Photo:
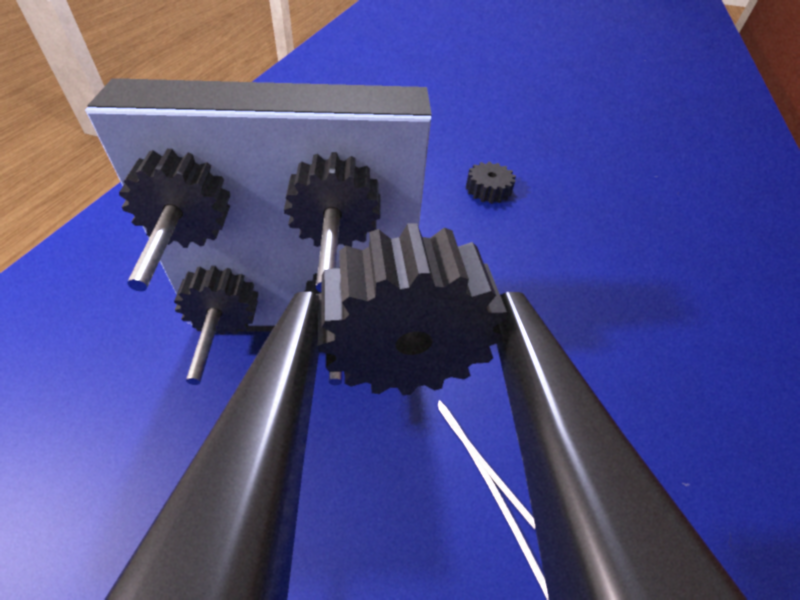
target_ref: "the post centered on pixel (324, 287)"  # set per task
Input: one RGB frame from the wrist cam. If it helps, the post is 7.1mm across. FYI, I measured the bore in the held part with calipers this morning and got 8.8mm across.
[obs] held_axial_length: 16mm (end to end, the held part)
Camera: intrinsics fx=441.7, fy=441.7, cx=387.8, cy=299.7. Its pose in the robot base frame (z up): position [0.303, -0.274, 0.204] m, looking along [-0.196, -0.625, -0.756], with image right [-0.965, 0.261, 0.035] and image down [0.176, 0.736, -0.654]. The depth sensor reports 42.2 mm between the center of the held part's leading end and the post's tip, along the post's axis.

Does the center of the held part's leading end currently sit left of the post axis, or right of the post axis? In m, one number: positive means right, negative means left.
0.0249

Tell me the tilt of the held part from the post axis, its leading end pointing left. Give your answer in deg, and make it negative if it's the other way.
5

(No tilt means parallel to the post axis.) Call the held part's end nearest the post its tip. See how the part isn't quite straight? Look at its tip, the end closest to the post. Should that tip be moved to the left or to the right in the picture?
Right

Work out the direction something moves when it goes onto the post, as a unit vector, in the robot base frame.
[-0.24, -0.97, 0.00]

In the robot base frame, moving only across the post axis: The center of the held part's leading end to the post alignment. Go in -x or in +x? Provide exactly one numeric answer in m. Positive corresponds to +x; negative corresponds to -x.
0.0262

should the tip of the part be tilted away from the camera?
no

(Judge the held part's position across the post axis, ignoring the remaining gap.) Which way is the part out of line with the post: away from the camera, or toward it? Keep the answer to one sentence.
It is out of line toward the camera.

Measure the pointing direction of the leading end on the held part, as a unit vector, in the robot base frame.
[-0.16, -0.99, -0.06]

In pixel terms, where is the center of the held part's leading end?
(404, 293)

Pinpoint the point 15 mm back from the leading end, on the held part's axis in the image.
(413, 338)

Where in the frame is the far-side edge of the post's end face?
(325, 293)

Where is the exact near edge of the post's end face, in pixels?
(324, 281)

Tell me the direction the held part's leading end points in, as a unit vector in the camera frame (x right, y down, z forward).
[-0.11, -0.72, 0.69]

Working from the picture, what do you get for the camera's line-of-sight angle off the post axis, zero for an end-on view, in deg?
48°

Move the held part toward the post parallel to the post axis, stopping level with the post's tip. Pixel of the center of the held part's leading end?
(399, 195)

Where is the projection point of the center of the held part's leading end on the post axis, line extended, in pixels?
(315, 381)
